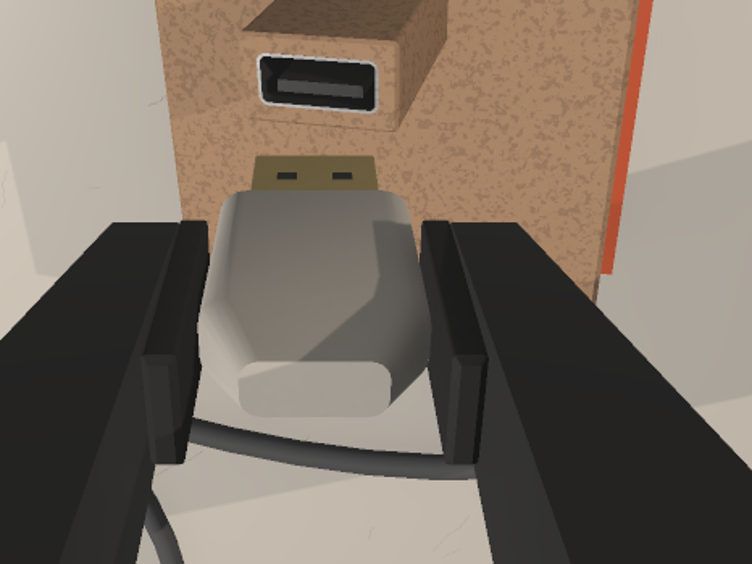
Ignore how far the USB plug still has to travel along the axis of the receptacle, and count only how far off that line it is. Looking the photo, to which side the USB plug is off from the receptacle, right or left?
Right

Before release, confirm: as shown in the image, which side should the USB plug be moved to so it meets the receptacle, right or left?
Left

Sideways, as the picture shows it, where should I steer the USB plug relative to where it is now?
Further left

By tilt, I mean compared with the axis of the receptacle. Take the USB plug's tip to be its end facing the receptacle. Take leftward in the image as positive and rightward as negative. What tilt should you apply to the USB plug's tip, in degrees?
-16.9°

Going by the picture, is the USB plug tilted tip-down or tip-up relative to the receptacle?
tip-down

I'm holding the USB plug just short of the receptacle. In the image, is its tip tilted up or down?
Down

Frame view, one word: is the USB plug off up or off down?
down

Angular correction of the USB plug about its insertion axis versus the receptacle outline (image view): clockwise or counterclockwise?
counterclockwise
